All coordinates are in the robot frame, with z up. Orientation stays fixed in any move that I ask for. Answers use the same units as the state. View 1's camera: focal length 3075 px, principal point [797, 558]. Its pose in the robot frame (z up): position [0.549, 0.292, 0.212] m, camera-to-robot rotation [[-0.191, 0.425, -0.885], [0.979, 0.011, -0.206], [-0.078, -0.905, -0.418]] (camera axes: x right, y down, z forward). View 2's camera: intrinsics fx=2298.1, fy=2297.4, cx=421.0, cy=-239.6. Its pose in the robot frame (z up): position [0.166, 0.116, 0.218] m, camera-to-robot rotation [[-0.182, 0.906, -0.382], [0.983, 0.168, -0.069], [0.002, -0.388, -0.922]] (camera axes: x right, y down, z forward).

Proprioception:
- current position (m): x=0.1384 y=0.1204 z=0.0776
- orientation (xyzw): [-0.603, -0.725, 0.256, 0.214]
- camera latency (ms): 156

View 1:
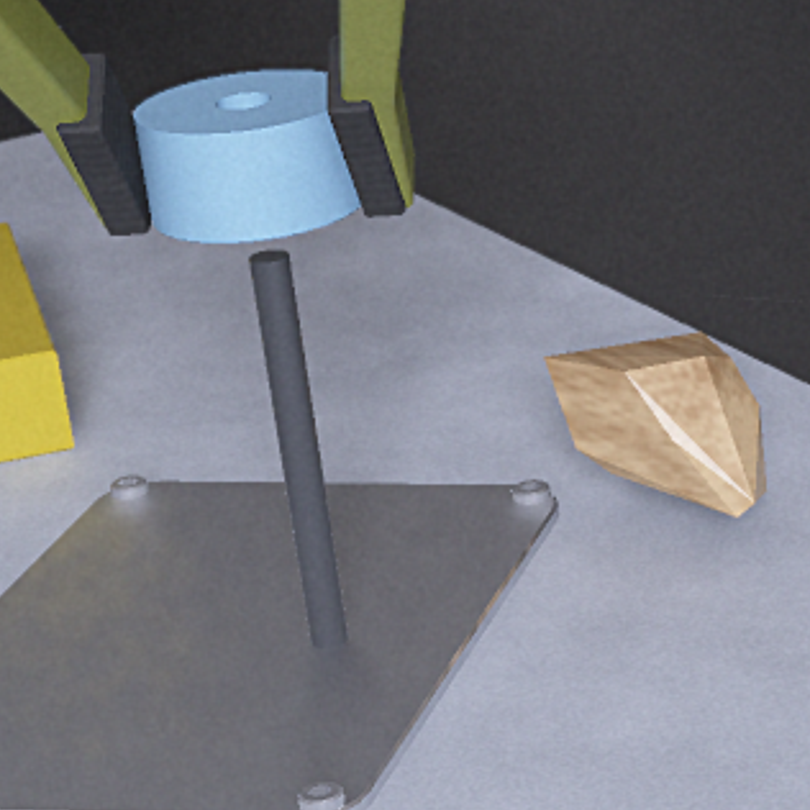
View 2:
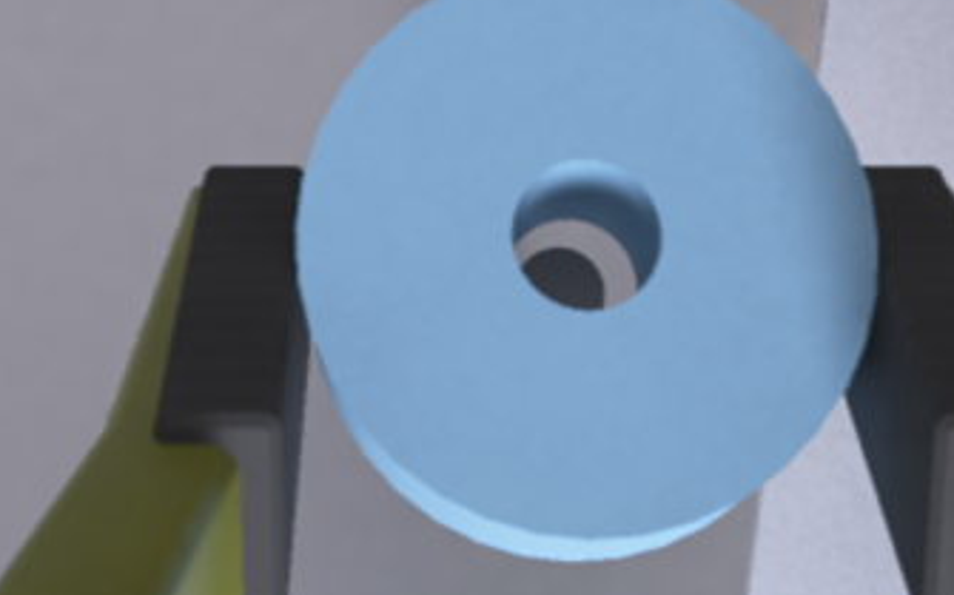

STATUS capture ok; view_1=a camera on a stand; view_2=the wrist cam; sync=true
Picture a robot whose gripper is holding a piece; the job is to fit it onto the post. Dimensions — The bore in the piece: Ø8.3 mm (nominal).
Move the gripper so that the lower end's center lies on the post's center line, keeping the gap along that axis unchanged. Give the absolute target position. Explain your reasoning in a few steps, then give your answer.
Now at x=0.1384 y=0.1204 z=0.0776
Move by x=-0.0010 y=-0.0003 z=0.0000
x: 0.1384 - 0.0010 = 0.1374
y: 0.1204 - 0.0003 = 0.1201
z: 0.0776 + 0.0000 = 0.0776
Final answer: x=0.1374 y=0.1201 z=0.0776

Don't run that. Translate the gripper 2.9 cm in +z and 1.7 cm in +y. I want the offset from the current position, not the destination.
x=0.0000 y=0.0170 z=0.0290
